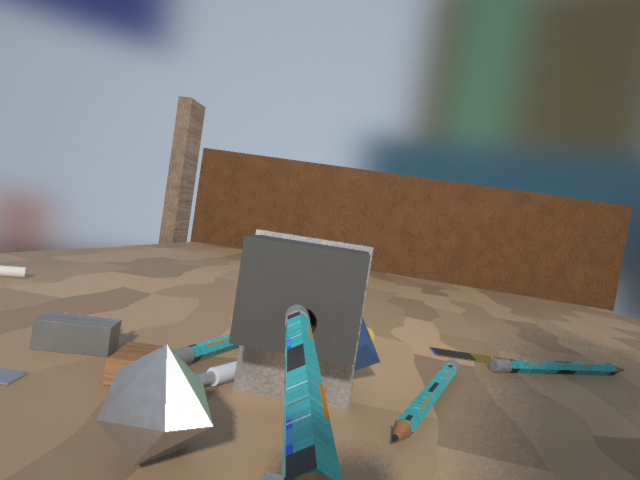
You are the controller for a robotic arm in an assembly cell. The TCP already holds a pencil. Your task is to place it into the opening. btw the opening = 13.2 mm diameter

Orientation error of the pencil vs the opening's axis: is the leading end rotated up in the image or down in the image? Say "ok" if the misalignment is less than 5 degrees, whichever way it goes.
ok

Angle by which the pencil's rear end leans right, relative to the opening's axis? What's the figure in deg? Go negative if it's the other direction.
+8

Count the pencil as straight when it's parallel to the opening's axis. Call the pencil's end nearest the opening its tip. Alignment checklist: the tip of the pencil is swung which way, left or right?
left

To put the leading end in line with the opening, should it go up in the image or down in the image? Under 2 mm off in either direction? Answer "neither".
down

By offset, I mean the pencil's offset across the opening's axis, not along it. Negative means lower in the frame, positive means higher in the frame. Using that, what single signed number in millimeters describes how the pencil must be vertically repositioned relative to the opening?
-3.7 mm
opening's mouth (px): (301, 323)
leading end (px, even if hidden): (297, 315)
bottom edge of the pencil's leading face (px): (297, 324)
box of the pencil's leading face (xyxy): [287, 306, 306, 324]
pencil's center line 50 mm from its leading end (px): (299, 348)
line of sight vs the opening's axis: 14 degrees
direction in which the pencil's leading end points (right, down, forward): [-0.07, -0.04, 1.00]

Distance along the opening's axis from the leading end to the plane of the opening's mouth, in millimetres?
Can't tell exactly from nearly end-on: probably 0 to 14 mm. A look from the side would help.
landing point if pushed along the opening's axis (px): (297, 314)
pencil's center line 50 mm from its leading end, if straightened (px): (277, 346)
